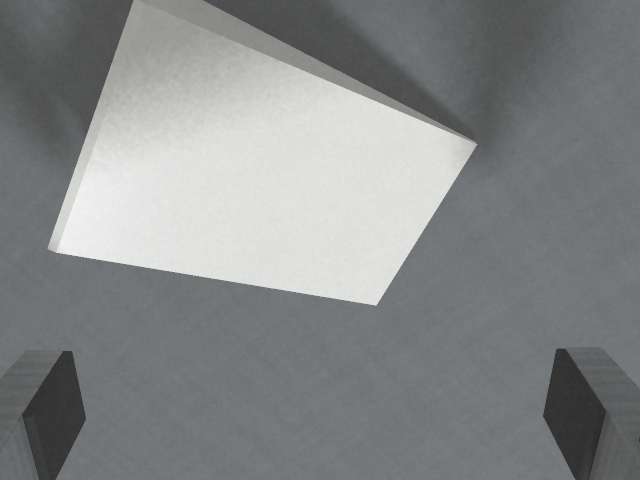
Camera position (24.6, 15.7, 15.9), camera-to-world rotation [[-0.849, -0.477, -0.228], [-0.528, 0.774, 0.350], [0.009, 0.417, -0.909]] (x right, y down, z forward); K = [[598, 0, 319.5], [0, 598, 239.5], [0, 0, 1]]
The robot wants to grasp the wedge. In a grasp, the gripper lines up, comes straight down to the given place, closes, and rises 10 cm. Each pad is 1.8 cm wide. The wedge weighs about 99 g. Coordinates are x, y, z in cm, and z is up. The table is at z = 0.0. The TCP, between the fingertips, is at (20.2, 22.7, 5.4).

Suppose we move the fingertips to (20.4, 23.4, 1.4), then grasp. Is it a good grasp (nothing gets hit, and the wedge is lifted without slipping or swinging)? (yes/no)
no
